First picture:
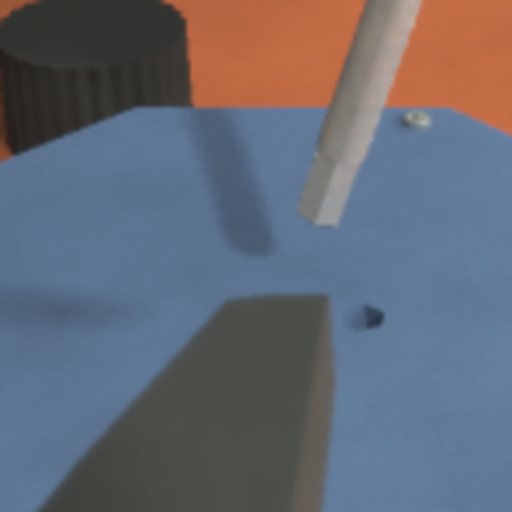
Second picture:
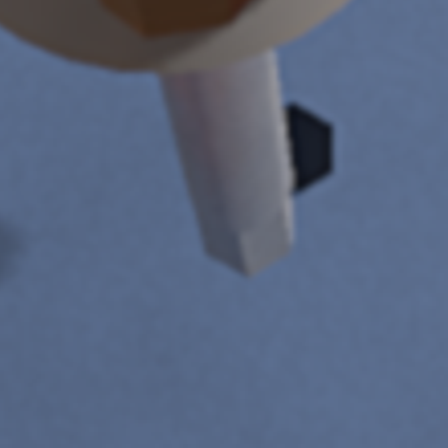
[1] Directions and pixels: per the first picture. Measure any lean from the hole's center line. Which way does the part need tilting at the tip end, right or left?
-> Right

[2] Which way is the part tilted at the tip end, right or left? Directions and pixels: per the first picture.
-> Left

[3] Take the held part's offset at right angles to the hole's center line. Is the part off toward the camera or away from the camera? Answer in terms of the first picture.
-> toward the camera

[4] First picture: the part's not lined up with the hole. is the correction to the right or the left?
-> to the right

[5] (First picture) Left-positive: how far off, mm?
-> 5 mm

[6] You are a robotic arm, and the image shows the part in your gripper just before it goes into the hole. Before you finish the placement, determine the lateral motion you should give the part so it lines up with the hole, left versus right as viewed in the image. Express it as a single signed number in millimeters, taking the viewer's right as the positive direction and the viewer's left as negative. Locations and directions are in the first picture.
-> +5 mm
